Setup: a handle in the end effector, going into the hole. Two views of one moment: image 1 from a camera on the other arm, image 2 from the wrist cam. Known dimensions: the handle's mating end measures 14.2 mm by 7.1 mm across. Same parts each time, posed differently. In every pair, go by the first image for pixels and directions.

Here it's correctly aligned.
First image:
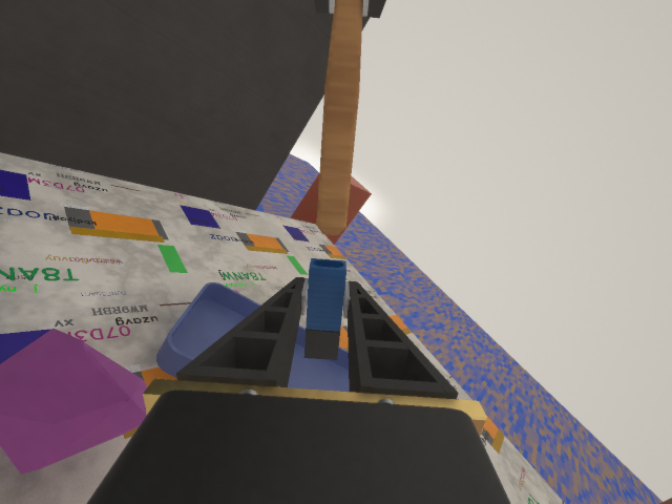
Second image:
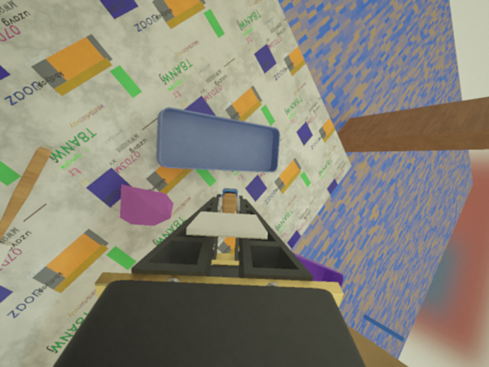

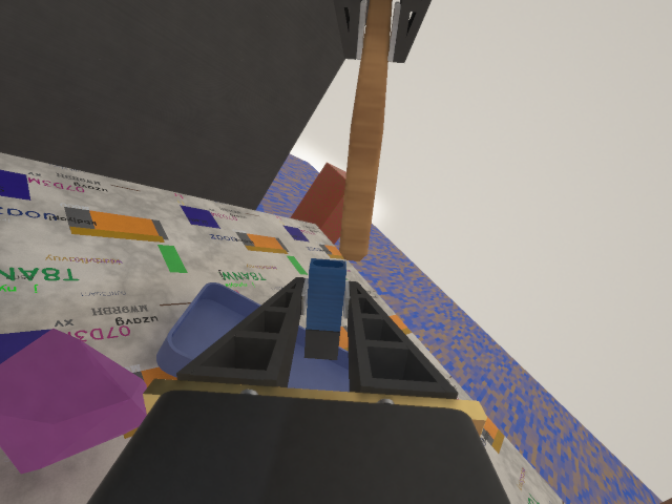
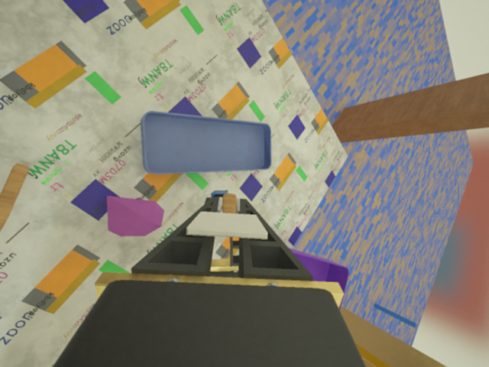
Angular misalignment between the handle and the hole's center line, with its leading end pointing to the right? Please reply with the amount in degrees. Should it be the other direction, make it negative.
0
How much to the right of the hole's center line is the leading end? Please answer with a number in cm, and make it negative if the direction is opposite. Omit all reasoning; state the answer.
1.19
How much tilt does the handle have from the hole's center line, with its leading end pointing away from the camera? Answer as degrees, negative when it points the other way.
0
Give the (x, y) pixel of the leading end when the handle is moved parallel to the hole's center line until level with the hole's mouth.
(352, 263)
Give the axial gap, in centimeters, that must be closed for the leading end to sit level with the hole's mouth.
0.25 cm

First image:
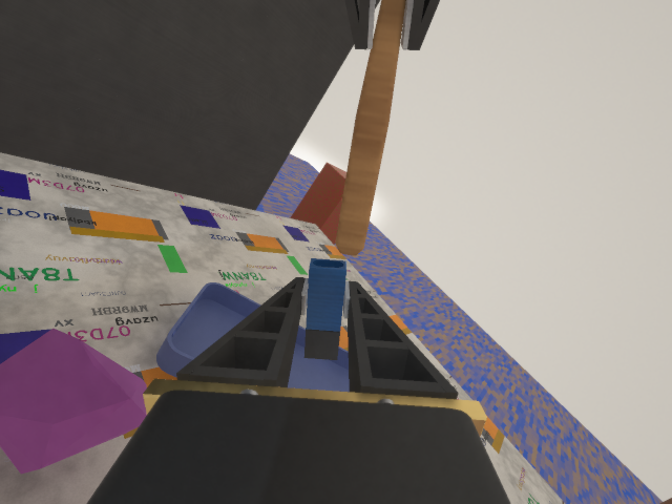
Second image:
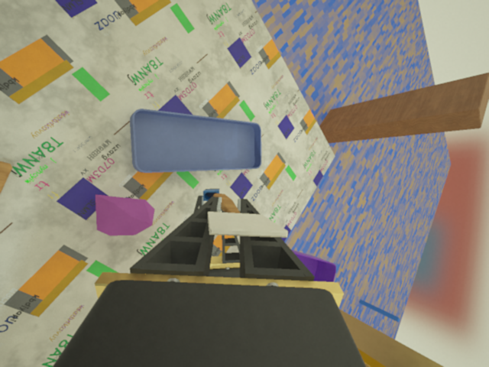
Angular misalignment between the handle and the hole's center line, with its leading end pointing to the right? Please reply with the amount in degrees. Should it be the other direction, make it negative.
-4
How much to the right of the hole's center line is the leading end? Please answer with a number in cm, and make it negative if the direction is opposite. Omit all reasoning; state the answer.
0.93
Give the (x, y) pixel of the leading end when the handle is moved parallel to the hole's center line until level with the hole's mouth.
(346, 265)
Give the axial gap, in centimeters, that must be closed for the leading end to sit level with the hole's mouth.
0.64 cm

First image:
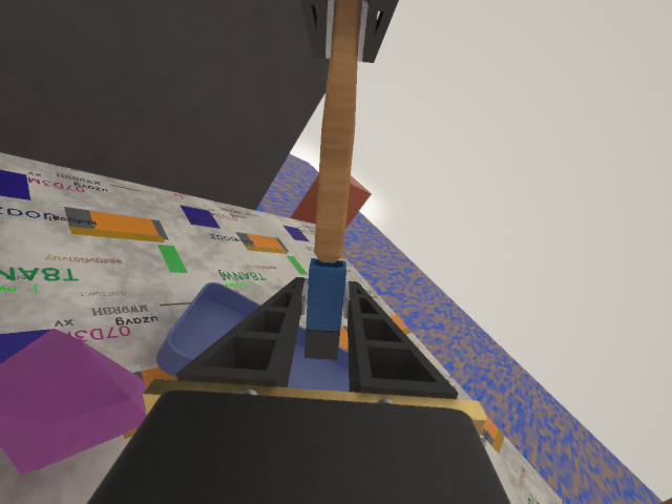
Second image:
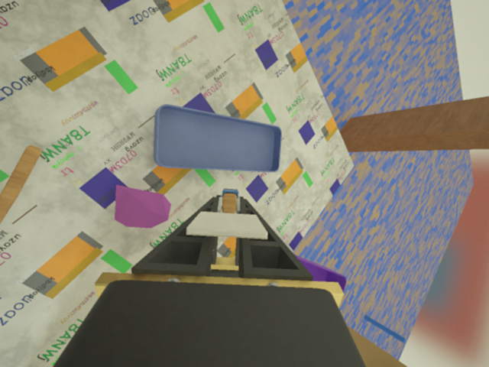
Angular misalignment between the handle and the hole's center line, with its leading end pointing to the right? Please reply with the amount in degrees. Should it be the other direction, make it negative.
0
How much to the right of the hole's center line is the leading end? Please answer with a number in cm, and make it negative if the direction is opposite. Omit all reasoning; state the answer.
-0.03
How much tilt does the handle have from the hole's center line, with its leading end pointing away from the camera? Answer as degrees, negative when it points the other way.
0
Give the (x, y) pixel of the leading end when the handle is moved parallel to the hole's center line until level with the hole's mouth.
(327, 263)
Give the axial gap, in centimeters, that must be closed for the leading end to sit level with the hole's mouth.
0.15 cm
